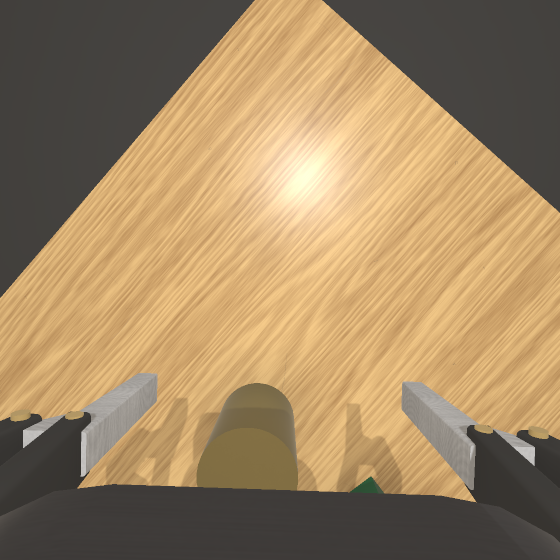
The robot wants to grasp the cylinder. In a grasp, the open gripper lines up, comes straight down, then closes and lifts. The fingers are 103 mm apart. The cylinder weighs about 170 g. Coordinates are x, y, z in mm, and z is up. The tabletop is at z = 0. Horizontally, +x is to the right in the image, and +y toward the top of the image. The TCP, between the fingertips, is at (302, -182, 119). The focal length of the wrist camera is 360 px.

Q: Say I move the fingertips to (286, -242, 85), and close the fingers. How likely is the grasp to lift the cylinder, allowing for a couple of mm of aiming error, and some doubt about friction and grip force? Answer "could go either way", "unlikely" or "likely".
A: unlikely

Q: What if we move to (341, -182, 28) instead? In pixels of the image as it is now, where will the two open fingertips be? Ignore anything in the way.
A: (261, 343) and (415, 348)

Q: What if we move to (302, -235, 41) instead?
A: (200, 430) and (360, 436)
